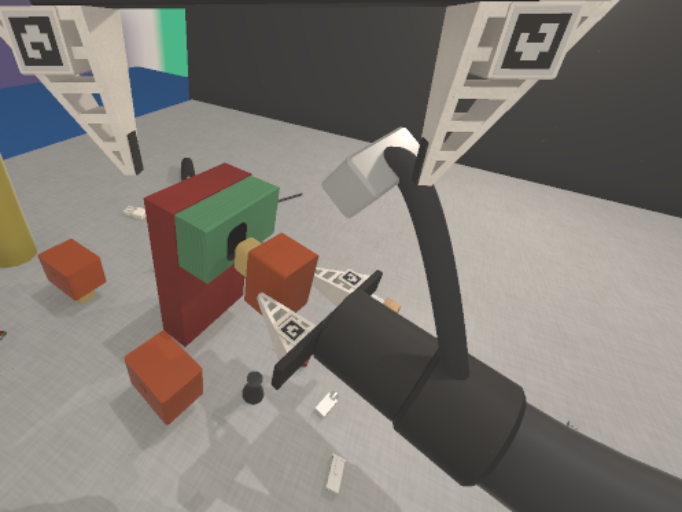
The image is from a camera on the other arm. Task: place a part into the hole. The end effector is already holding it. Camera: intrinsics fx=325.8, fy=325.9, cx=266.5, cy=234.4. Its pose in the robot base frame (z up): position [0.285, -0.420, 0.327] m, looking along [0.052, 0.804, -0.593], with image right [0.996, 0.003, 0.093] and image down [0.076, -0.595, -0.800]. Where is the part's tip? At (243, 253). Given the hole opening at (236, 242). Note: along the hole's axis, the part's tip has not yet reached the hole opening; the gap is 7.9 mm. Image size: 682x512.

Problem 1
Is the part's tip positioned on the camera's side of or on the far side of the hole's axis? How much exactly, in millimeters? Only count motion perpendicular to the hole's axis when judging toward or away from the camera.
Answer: Can't tell exactly from this view: somewhere between 2 mm to the far side and 13 mm to the far side. A closer look or another angle would help.
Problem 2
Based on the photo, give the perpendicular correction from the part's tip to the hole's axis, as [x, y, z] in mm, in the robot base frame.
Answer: [-0.5, -0.6, 9.2]
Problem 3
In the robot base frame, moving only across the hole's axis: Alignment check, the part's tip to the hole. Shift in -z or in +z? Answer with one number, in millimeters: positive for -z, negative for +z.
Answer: -9
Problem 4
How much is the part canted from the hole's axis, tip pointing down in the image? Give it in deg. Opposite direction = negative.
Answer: -6
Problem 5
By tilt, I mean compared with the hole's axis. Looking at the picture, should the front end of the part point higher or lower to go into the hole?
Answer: lower
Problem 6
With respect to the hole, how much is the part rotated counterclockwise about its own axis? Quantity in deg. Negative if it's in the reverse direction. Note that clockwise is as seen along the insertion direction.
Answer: 0
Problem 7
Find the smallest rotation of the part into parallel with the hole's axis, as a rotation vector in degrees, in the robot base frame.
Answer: [0, 0, 8]
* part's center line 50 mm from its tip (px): (285, 283)
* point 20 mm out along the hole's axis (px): (254, 251)
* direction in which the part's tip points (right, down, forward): [-0.72, -0.47, 0.51]
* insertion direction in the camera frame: [-0.81, -0.41, 0.42]
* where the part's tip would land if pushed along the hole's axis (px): (237, 249)
